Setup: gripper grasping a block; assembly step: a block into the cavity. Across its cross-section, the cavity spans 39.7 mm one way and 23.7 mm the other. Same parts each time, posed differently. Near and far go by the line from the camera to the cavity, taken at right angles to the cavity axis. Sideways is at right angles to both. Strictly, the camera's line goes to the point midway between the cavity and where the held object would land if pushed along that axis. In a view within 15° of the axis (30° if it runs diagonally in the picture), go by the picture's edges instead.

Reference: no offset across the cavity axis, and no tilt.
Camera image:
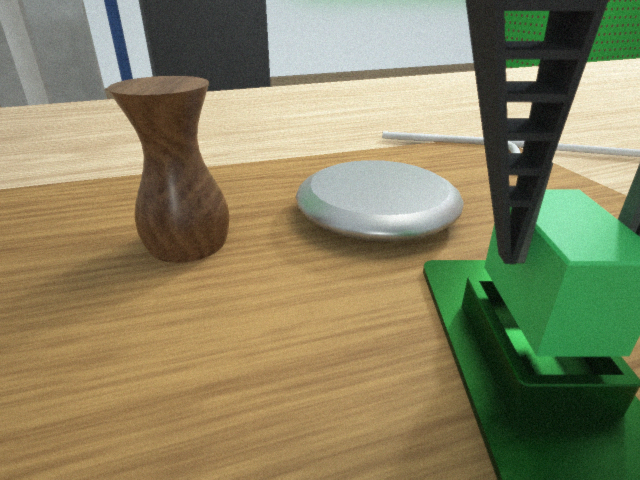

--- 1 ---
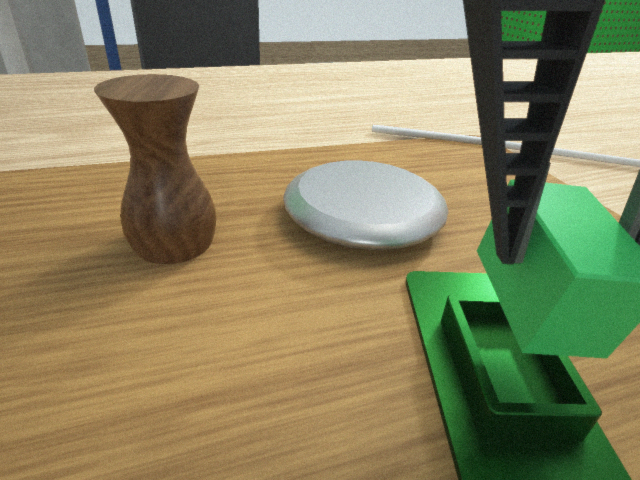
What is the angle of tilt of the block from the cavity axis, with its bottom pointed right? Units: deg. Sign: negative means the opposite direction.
-7
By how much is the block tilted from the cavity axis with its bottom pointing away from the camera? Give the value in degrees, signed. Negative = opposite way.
2

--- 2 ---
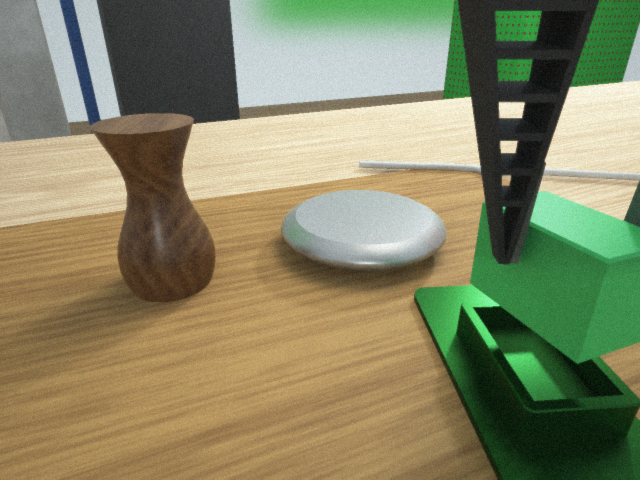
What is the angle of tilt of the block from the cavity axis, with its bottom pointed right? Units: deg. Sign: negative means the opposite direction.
1
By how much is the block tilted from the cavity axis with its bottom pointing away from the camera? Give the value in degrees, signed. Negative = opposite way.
-1

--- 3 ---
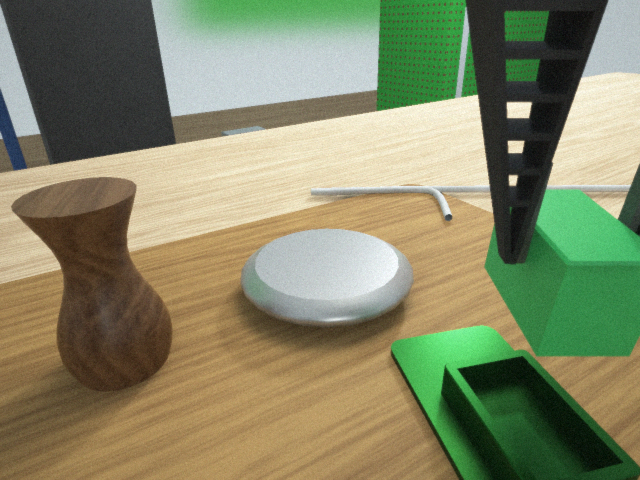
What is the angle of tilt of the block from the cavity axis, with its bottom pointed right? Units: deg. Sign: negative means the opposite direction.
-3
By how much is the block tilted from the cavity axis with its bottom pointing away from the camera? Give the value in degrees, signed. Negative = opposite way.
2

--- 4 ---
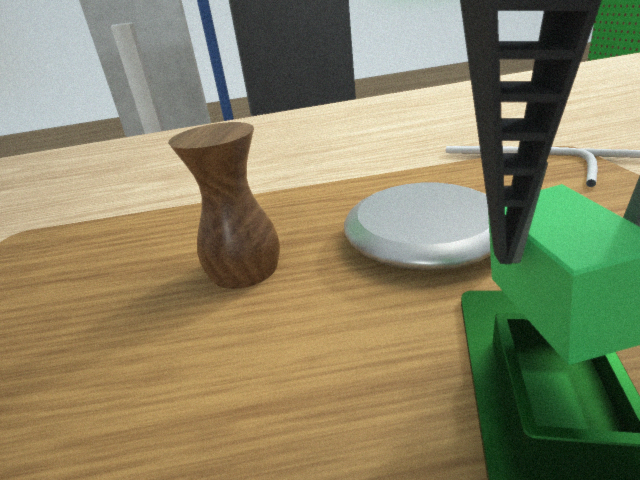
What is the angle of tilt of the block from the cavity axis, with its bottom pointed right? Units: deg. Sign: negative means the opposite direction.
6

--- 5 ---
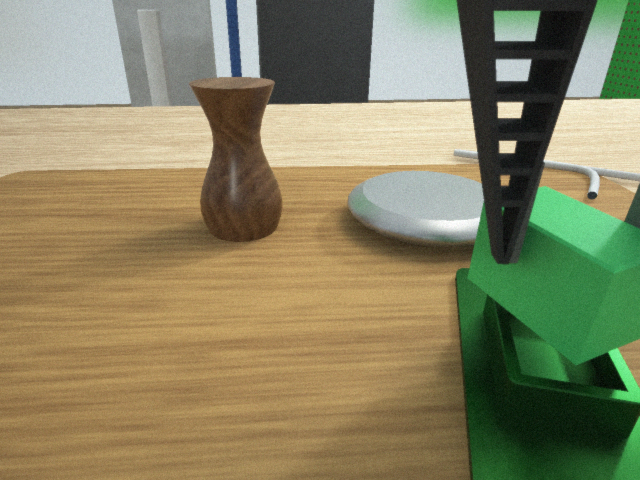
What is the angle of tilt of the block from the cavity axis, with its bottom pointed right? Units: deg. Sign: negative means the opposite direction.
-1
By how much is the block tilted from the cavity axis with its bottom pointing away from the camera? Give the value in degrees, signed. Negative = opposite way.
3

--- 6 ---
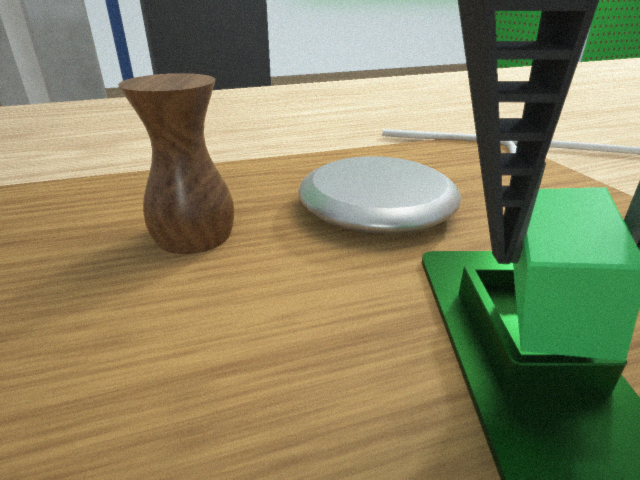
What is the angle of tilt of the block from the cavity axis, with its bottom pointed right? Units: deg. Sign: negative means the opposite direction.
8
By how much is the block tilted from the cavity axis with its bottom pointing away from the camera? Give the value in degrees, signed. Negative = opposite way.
6

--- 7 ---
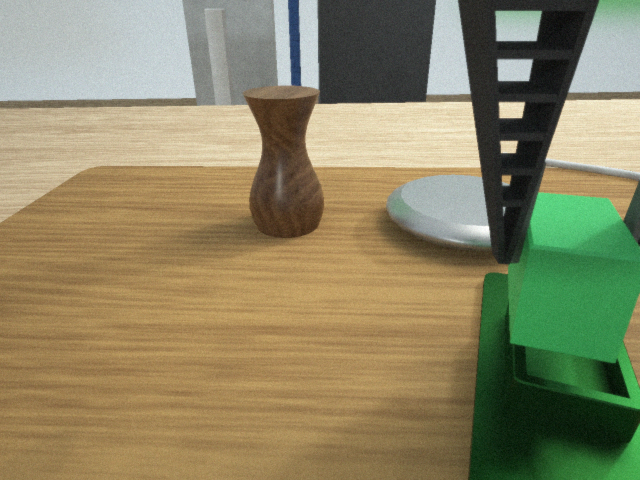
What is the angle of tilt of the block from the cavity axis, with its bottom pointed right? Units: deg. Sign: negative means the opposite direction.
2
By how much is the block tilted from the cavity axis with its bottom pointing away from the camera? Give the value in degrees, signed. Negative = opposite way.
-2
